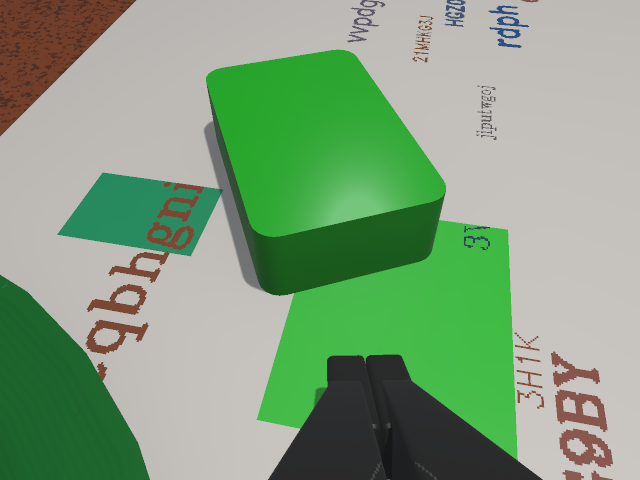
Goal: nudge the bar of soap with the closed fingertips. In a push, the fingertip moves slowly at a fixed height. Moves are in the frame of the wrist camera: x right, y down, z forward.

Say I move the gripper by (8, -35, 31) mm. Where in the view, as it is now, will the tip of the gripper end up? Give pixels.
(384, 217)

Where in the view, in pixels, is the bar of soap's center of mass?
(312, 156)

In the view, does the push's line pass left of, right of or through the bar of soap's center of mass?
Right of it

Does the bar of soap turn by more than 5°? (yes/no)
yes

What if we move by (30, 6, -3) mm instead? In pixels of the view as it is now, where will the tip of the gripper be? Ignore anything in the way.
(512, 408)

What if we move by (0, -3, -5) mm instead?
(366, 366)
